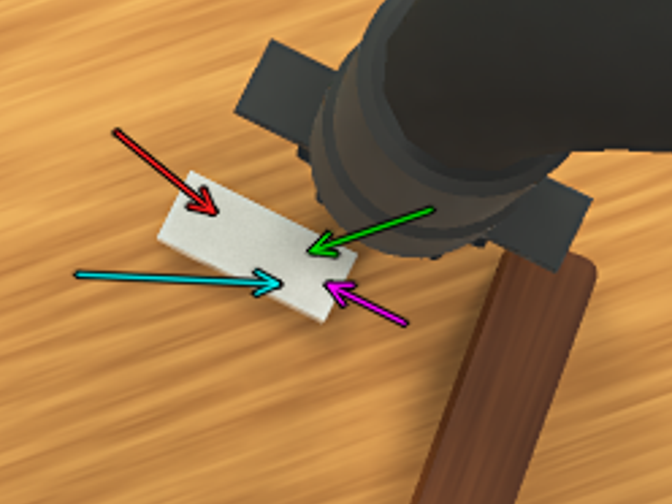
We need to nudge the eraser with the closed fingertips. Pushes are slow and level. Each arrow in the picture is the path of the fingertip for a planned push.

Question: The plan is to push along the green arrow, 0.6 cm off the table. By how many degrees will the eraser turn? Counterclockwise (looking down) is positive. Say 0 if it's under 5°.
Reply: -28

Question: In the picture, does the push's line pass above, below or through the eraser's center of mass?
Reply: Below it

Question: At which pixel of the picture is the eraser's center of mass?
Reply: (256, 247)

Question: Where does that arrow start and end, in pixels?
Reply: From (431, 209) to (311, 250)
